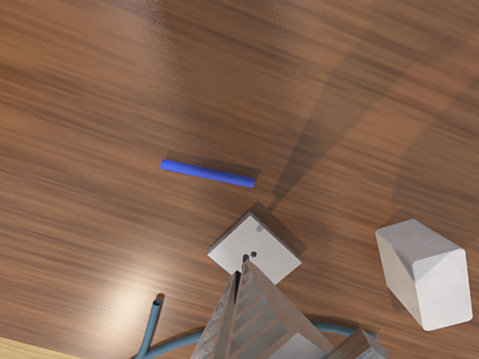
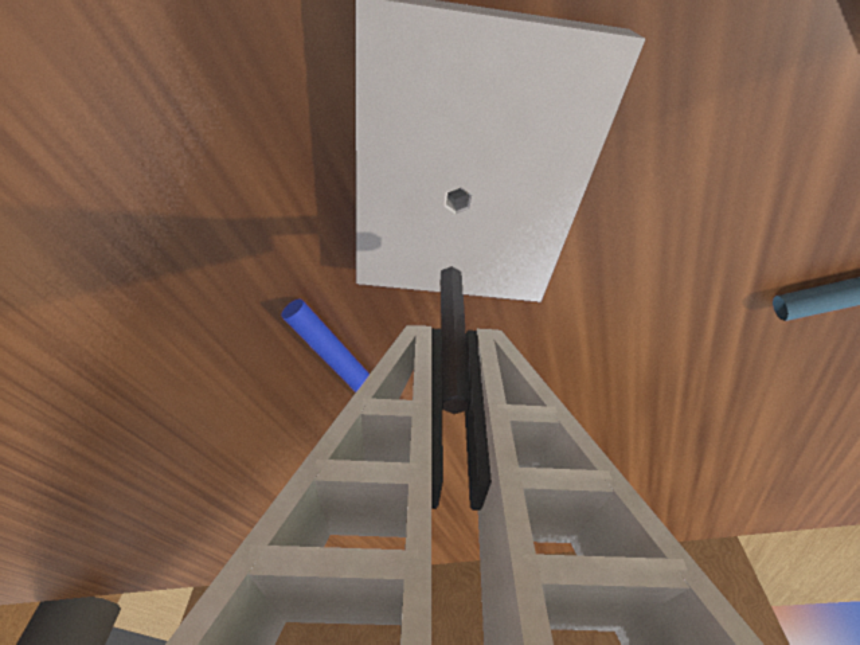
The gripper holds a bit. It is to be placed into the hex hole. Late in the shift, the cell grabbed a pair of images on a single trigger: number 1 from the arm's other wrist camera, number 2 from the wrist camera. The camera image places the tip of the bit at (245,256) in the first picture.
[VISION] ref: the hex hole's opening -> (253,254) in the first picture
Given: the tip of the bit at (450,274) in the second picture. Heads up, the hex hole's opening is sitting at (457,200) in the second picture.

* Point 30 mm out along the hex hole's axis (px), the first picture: (256,282)
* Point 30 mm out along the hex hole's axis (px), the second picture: (465,300)
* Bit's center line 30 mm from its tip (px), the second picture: (455,406)
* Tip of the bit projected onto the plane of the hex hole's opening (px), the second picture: (449,238)
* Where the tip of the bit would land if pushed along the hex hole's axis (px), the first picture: (245,246)

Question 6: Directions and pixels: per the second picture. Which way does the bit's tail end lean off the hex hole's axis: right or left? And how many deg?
0 degrees

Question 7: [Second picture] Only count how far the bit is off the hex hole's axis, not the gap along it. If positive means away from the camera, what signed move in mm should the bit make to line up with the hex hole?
-9 mm

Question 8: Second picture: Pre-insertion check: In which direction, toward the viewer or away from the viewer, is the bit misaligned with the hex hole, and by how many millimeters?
Away from the viewer, 9 mm
